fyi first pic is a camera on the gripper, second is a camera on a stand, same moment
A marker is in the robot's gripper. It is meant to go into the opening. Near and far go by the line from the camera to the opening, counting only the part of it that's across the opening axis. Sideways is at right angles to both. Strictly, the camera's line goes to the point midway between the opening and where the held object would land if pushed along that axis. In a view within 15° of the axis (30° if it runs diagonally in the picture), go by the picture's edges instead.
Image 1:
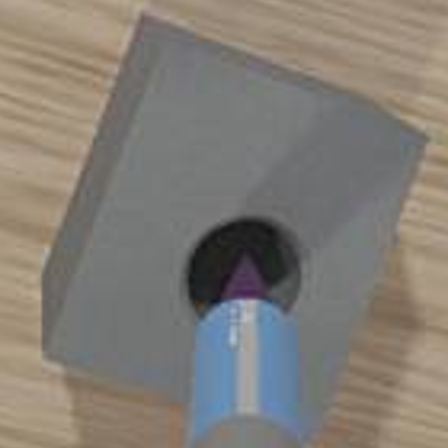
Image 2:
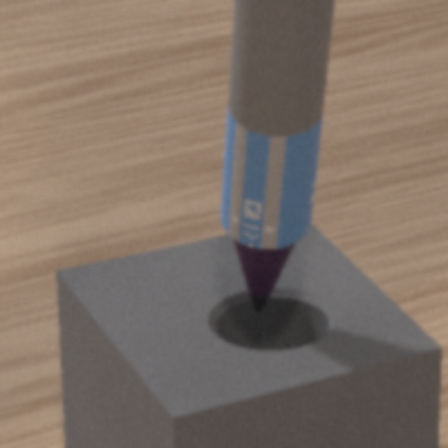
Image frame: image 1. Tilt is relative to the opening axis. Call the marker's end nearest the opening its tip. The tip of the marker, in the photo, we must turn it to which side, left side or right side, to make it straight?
left
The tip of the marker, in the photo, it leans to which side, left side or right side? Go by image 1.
right
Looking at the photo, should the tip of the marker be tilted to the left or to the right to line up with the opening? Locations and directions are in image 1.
To the left.
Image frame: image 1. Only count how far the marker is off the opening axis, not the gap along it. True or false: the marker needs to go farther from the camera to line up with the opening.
True
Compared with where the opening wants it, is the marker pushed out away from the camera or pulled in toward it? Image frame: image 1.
Pulled in
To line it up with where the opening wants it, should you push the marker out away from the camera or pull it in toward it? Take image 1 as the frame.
Push out
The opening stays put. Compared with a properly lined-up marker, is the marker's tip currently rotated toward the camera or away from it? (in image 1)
The tip is rotated 8° toward the camera.
